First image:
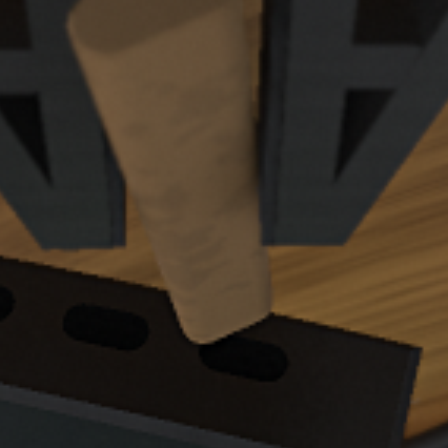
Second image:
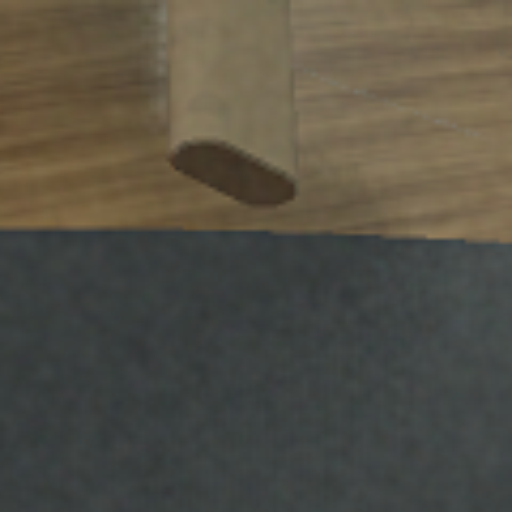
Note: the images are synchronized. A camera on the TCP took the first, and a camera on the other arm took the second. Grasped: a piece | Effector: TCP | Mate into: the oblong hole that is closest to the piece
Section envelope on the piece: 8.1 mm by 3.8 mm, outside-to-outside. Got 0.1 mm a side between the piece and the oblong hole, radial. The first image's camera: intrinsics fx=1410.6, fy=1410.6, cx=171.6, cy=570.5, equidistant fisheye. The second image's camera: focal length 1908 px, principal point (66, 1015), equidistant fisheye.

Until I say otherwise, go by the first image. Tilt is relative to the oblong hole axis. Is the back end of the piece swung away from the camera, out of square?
No

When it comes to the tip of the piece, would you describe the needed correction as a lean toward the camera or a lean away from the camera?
Toward

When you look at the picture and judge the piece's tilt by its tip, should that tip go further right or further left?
The tip should go further left.

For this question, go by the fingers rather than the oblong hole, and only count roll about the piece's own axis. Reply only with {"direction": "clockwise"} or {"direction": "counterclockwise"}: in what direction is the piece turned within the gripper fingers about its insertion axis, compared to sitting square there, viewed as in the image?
{"direction": "counterclockwise"}

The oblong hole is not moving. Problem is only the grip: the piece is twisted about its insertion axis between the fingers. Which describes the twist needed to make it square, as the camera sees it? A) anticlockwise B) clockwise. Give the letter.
B

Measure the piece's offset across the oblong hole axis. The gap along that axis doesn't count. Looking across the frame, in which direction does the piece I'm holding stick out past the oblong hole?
To the left.

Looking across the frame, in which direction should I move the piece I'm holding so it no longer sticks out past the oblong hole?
To the right.

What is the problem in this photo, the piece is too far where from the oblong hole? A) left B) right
A

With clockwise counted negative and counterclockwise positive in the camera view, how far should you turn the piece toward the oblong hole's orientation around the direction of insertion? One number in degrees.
-38°

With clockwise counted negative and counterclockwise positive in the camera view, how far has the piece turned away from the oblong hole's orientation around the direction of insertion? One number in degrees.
+38°

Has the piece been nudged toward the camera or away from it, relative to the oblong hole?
Toward it

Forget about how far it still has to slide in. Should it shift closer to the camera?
No
